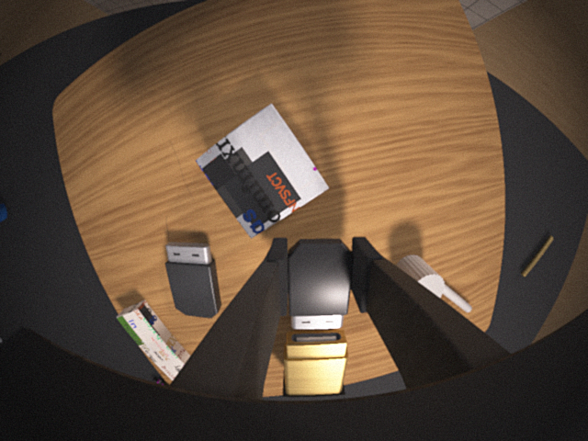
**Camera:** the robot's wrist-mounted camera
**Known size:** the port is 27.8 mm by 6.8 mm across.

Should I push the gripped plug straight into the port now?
Yes. It's lined up and straight, so slide it straight in.
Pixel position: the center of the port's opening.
(316, 337)
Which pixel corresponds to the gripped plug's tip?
(317, 325)
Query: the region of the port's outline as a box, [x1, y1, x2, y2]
[291, 332, 341, 341]
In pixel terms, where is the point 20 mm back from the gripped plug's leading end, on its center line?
(318, 294)
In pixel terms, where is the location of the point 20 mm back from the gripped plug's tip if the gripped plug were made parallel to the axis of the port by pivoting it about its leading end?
(318, 294)
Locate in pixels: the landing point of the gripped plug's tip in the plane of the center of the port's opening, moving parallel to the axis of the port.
(316, 337)
